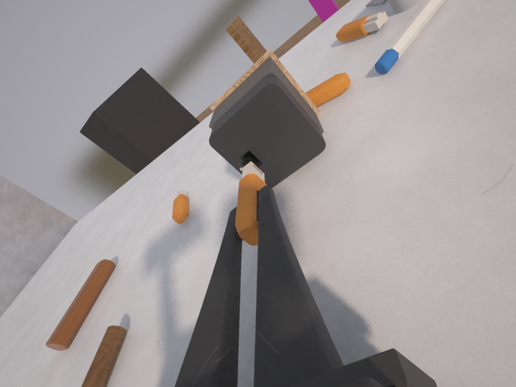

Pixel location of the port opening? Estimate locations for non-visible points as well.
(251, 160)

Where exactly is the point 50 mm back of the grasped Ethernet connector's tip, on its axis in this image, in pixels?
(252, 229)

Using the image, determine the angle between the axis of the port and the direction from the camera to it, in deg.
30°

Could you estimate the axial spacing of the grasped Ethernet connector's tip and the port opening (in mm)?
9.1 mm

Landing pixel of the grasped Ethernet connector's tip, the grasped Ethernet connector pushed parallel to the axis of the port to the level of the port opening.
(253, 162)

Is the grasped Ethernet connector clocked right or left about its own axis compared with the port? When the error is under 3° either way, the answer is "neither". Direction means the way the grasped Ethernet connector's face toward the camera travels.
neither
